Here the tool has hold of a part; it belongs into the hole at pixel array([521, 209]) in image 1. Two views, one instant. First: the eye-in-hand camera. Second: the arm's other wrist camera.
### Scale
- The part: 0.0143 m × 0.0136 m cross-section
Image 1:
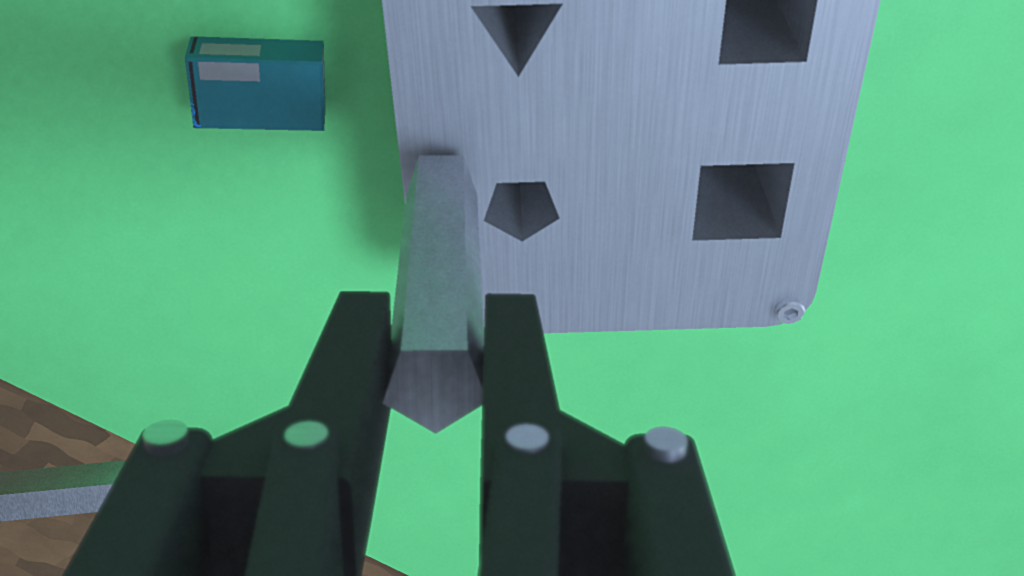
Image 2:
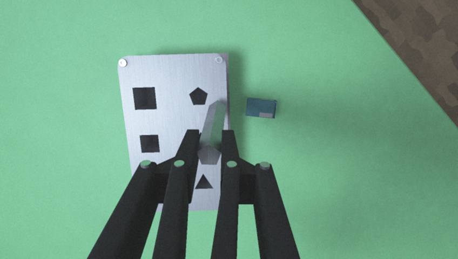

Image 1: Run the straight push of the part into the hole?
No. Swing the part's rear end 13° away from the camera, pivoting on its tip. Roll it 3° counterclockwise, as seen from its rear end. Shift the part 16.4 mm right and 8.9 mm away from the camera. Then push it straight in.
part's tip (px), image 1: (441, 184)
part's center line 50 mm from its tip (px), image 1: (437, 300)
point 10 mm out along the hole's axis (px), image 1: (522, 238)
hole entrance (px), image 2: (198, 96)
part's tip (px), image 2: (217, 108)
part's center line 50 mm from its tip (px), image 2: (212, 135)
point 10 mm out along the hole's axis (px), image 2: (197, 98)
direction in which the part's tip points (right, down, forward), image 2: [0.03, -0.44, 0.90]
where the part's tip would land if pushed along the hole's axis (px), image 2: (217, 107)
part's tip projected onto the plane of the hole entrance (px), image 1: (442, 172)

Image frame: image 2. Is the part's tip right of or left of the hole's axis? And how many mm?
right, 16.3 mm
